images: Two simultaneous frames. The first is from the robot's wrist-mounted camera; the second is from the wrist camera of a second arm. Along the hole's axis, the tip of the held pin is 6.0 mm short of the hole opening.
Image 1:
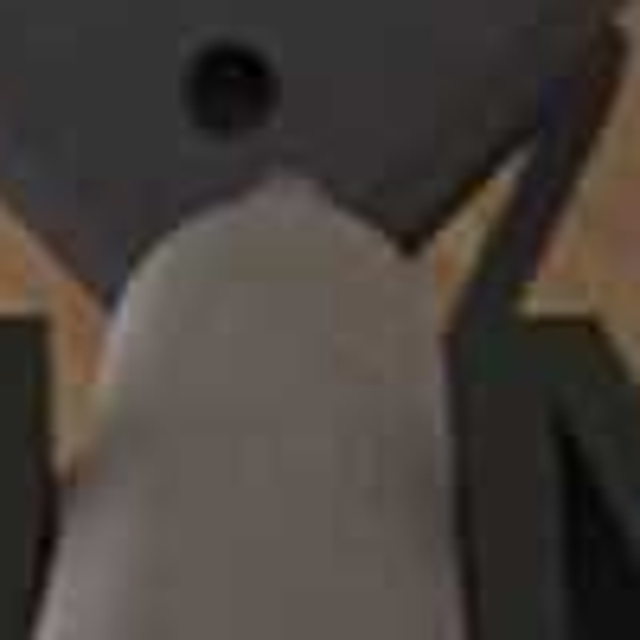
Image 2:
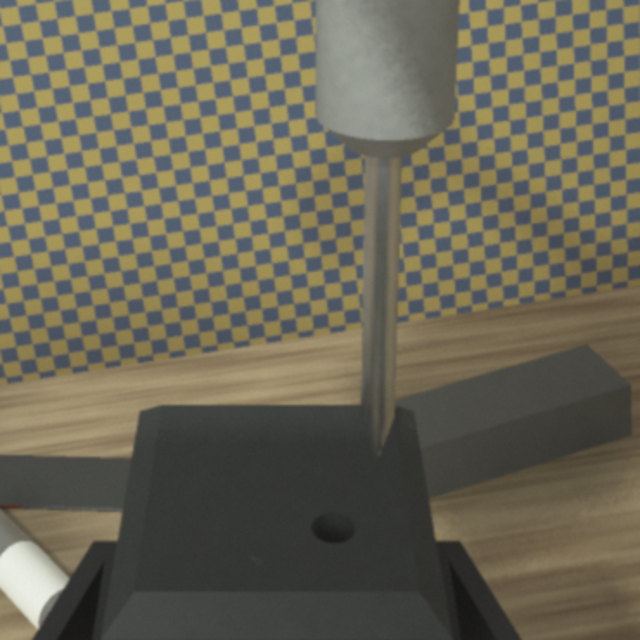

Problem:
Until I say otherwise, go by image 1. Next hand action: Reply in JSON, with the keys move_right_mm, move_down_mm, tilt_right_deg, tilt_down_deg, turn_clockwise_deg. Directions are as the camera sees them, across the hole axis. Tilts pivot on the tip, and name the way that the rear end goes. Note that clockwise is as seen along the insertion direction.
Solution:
{"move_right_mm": -2.2, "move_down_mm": -2.0, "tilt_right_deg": -1, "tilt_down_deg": 2, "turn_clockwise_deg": 0}
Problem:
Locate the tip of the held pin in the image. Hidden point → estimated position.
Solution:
(288, 191)
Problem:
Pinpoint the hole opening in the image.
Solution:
(229, 90)
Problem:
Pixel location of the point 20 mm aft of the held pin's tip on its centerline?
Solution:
(278, 326)
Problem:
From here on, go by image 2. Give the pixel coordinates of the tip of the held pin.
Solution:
(376, 457)
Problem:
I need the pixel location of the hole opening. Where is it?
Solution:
(333, 527)
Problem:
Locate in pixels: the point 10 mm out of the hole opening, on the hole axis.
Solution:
(335, 411)
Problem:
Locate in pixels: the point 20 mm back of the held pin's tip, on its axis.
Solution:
(382, 196)
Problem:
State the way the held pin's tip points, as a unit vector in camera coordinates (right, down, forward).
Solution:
[0.01, 0.94, 0.33]
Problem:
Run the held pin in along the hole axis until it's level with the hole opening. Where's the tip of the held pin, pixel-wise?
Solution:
(374, 526)
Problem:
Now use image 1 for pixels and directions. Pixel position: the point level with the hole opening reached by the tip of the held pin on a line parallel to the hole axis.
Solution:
(295, 152)
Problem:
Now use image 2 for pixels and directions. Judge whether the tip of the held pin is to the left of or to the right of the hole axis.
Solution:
right
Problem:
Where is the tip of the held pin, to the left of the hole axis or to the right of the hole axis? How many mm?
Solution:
2.9 mm right
